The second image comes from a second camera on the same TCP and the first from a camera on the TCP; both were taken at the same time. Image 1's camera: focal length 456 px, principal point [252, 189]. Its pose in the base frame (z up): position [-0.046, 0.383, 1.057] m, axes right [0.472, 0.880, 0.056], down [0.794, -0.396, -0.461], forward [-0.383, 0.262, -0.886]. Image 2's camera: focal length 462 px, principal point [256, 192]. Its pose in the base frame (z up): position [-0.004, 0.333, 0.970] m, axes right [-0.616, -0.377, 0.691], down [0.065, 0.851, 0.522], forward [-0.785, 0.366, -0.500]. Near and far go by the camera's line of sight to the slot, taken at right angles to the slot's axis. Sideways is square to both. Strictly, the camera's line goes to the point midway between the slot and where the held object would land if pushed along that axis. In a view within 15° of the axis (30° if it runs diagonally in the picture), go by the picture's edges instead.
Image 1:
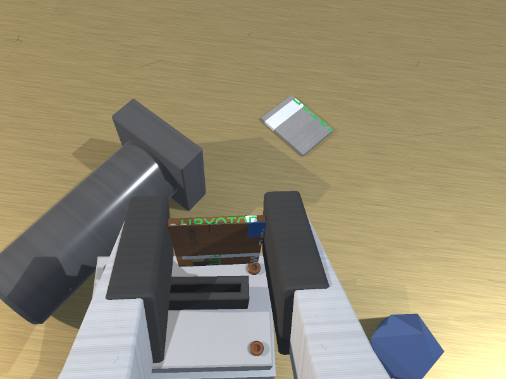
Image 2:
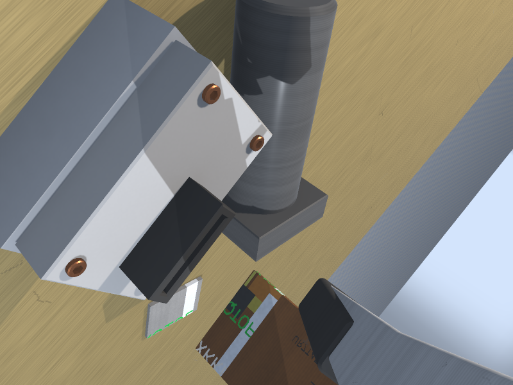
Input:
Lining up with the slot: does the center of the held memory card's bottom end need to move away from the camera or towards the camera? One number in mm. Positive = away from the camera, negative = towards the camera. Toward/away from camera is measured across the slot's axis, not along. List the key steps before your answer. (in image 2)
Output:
Image 2: leading end at [226, 309], slot at [194, 256]
Image 1: leading end at [218, 262], slot at [203, 287]
Let g be the gap along the axis, d the offset away from image 2's camera, and s the offset downward in image 2
s ≈ 4.0 mm
In image 2 it looks 14.6 mm out along the axis: 0.86 g + 0.51 d - 0.01 s = 14.6
In image 1 it looks 6.9 mm out along the axis: 0.27 g + 0.9 d - 0.35 s = 6.9
Solving: g = 14.1 mm, d = 5.0 mm
Final answer: -5.0
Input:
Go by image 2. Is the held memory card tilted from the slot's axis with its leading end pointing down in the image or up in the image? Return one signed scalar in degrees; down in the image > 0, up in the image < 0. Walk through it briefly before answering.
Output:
Leading end at [226, 309]
20 mm back along its center line: [284, 366]
If it were straight, that would be at [284, 366]
The difference has a component of 0.0 px down in the image
At about 4.57 px/mm, that's 0.0 / 4.57 = 0.0 mm
Its tail end leans asin(0.0 / 20) = 0° that way
Final answer: 0
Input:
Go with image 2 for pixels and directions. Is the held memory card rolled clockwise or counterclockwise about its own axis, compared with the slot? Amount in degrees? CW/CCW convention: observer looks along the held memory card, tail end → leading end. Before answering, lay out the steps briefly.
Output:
Across its leading end, its midline runs from [197, 348] to [255, 270]
Matched to the slot, that would run from [196, 348] to [255, 270]
So it's rolled about 2° counterclockwise
Final answer: Counterclockwise, 2 degrees
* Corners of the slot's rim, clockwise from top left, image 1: [166, 284], [241, 283], [241, 291], [165, 292]
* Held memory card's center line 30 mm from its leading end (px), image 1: [217, 223]
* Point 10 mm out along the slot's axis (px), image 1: [202, 279]
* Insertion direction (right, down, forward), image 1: [-0.06, 0.46, 0.89]
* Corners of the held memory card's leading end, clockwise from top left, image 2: [253, 269], [256, 270], [199, 348], [194, 348]
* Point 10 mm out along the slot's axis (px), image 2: [220, 280]
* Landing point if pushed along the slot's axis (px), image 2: [190, 274]
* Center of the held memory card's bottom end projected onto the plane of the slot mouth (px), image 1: [219, 275]
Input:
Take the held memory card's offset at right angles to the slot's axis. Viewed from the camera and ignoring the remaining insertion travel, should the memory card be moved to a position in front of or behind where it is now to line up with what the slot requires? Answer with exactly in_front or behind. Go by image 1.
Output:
in_front
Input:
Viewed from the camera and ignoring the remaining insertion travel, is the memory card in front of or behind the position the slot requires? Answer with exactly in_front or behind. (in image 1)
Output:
behind
